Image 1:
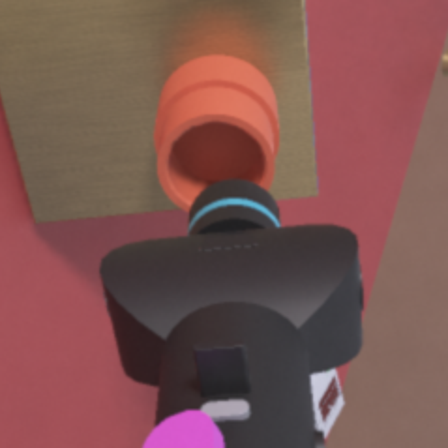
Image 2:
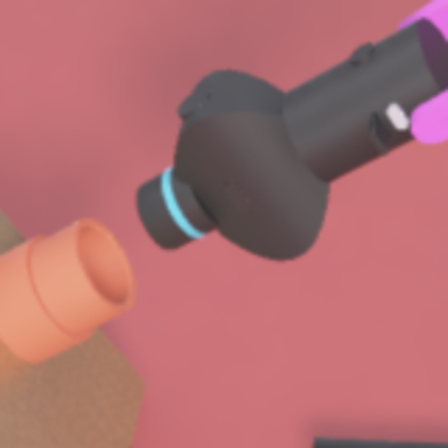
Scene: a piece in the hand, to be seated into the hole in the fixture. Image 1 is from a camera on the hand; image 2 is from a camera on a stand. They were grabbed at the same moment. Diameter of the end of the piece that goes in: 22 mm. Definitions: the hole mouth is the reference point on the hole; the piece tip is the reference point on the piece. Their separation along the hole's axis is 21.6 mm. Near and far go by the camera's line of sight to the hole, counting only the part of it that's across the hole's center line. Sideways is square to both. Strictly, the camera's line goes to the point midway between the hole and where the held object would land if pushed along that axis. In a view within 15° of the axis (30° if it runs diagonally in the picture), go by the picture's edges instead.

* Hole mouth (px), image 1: [215, 168]
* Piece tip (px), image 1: [234, 217]
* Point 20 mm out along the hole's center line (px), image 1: [214, 207]
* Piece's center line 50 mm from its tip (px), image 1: [234, 349]
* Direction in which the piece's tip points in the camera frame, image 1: [0.00, -0.56, 0.83]
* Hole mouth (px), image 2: [105, 264]
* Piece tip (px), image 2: [156, 218]
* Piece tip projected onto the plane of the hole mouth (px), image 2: [98, 249]
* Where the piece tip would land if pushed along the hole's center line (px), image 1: [234, 174]
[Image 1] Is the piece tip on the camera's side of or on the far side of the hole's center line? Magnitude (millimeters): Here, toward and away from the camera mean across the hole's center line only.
Far side, 1.8 mm
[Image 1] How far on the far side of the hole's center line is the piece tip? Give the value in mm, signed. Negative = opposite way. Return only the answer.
1.8
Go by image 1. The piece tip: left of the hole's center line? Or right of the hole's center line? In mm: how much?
Right, 4.8 mm
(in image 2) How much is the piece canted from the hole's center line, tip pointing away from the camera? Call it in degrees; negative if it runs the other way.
0.0
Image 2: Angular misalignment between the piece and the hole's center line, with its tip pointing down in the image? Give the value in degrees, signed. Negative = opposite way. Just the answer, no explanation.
0.0
